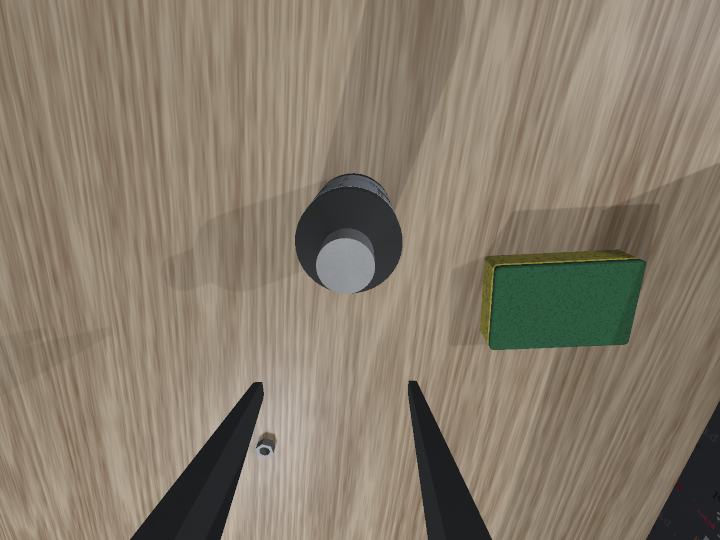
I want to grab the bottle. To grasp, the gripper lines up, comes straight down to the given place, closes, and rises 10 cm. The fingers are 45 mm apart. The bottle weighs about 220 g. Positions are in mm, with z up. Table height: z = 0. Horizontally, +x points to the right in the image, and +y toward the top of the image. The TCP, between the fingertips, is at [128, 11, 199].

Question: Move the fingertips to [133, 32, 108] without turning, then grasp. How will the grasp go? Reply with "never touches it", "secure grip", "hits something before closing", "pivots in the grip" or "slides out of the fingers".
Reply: secure grip

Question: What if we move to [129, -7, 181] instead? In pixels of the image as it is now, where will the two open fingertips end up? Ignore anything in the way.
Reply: [281, 397] and [402, 396]

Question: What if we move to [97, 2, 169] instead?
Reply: [206, 359] and [319, 357]

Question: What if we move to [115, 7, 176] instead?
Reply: [245, 357] and [365, 356]
